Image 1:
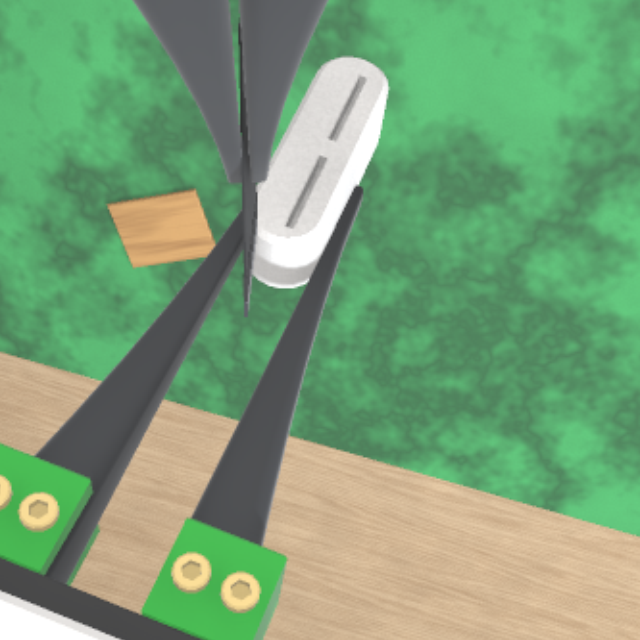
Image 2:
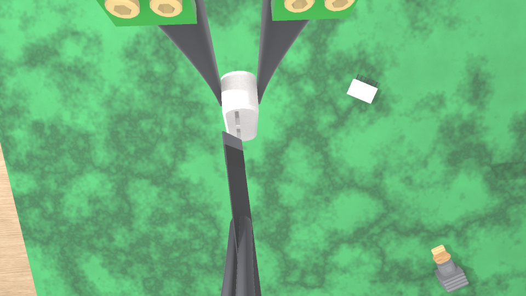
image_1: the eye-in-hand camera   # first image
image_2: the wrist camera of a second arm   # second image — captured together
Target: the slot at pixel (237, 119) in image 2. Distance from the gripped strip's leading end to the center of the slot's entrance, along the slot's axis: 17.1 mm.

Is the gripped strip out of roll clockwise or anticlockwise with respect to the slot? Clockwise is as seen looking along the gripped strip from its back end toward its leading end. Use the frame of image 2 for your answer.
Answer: anticlockwise
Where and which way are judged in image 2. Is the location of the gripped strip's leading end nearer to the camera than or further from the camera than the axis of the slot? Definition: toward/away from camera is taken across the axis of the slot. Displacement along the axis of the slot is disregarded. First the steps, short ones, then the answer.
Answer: Image 2: leading end at x=232, y=135, slot at x=237, y=119
Image 1: leading end at x=250, y=273, slot at x=306, y=190
Let g be the gap along the axis, d the offset away from image 2's camera, and s the offset to the right in image 2
s ≈ -2.1 mm
In image 2 it looks 5.3 mm out along the axis: 0.94 g + 0.34 d = 5.3
In image 1 it looks -14.3 mm out along the axis: 0.6 g + 0.76 d + 0.24 s = -14.3
Solving: g = 17.1 mm, d = -31.6 mm
Answer: nearer
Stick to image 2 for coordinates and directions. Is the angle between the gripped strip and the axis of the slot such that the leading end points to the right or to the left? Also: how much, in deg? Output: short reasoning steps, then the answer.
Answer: Leading end at x=232, y=135
20 mm back along its center line: x=240, y=198
If it were straight, that would be at x=236, y=198
The difference has a component of 4.2 px to the right
At about 3.24 px/mm, that's 4.2 / 3.24 = 1.3 mm
Its back end leans asin(1.3 / 20) = 4° that way, so its leading end points to the left
Answer: left, 4°
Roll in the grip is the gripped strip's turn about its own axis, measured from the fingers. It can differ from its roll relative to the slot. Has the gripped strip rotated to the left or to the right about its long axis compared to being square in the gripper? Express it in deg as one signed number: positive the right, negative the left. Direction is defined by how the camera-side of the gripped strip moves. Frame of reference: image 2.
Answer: 9
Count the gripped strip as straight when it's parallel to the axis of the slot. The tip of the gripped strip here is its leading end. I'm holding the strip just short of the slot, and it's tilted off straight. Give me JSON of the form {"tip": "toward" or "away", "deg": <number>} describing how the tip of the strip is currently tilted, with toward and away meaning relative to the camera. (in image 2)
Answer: {"tip": "toward", "deg": 5}
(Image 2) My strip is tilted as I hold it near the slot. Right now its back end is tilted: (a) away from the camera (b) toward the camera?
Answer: a
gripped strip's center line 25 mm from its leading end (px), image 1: x=249, y=166
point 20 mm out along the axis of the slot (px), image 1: x=314, y=121
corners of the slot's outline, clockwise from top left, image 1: x=320, y=154, x=327, y=157, x=292, y=227, x=285, y=224
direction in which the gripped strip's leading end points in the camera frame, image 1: [-0.07, 0.57, 0.82]
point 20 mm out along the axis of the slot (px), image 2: x=240, y=163
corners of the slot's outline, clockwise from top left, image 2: x=234, y=111, x=238, y=111, x=239, y=125, x=236, y=125
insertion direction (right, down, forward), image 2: [-0.08, -0.97, 0.25]
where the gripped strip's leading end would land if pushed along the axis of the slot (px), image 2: x=229, y=87
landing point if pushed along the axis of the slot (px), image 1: x=249, y=325
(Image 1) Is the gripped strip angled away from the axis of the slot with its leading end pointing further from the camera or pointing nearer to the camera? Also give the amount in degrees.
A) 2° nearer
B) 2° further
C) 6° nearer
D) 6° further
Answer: C
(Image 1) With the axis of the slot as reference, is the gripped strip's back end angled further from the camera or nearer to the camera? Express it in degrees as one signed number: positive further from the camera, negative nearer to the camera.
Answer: 6
